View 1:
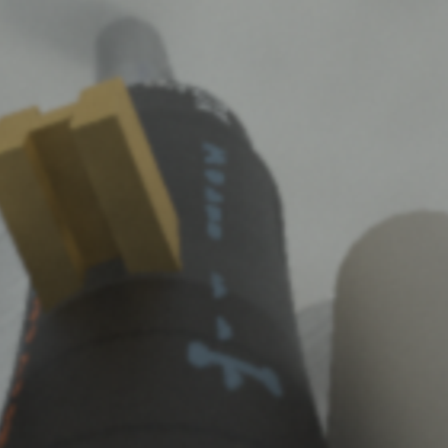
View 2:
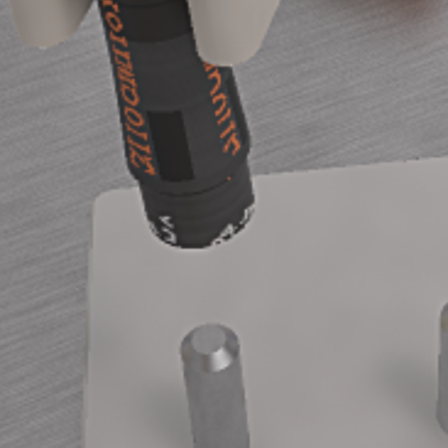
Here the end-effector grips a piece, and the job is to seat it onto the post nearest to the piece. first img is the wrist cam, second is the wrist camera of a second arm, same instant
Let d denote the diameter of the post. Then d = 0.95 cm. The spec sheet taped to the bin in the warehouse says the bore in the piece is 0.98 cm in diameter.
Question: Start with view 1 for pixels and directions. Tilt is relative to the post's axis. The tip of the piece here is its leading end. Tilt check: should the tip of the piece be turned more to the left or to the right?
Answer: left

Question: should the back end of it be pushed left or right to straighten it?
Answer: right

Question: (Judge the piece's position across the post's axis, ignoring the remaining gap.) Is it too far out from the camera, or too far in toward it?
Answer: Too far in toward the camera, 2.0 mm.

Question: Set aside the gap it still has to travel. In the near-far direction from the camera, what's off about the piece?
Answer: It's too near the camera.
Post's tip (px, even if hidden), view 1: (138, 108)
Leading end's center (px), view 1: (159, 171)
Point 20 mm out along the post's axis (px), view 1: (147, 165)
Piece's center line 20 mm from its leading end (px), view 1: (159, 266)
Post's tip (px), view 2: (208, 339)
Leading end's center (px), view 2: (201, 208)
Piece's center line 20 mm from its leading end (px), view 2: (180, 109)
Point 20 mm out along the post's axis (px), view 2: (197, 256)
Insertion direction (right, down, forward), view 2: [0.02, 0.79, 0.62]
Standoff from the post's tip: 28.3 mm
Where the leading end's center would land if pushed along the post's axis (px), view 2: (216, 329)
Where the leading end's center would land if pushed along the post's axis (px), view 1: (143, 89)

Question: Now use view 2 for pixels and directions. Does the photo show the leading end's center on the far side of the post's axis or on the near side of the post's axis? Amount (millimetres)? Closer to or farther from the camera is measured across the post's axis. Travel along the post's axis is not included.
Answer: Far side, 1.7 mm

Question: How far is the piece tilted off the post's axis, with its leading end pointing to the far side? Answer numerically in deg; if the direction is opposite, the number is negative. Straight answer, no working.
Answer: -1.3

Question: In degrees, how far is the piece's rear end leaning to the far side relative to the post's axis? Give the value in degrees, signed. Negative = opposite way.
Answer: 1.3
